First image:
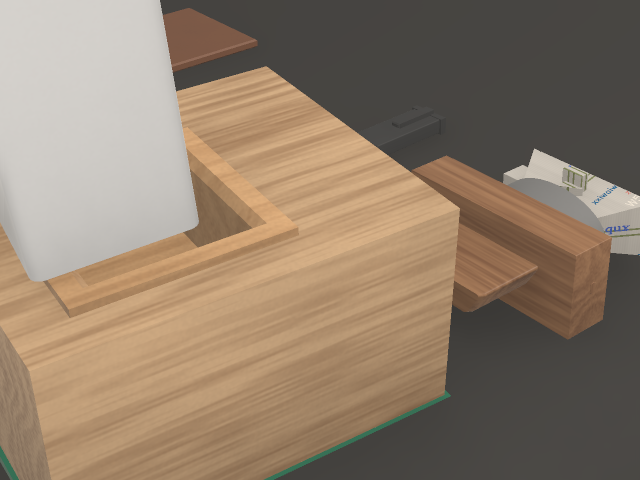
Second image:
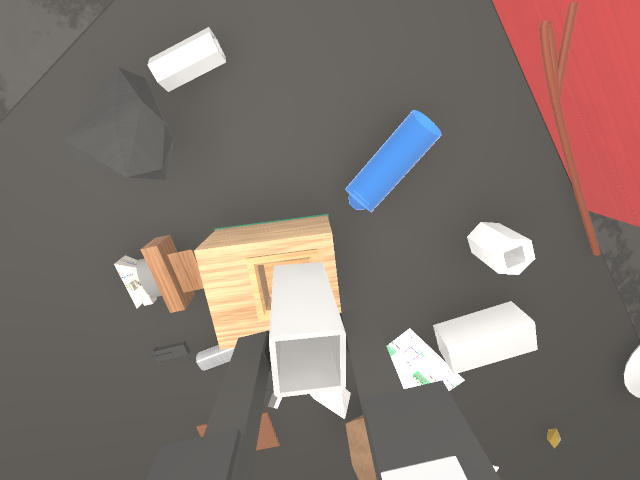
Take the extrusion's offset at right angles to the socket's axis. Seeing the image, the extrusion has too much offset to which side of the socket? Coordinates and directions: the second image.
The right
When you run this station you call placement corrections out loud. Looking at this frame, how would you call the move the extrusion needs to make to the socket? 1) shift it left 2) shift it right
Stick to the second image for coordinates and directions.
1
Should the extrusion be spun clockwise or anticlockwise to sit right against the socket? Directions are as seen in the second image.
anticlockwise
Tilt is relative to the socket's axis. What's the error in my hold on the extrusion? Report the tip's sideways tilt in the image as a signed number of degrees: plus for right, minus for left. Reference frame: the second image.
-4°
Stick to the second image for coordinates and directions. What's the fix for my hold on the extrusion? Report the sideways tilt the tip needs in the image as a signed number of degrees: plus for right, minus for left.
4°
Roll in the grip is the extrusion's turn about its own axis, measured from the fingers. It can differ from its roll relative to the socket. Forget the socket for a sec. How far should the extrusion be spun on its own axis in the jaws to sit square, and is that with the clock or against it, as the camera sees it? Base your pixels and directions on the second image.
12 degrees against the clock
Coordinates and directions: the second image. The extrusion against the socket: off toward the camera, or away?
toward the camera
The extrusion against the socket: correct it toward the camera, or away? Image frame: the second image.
away
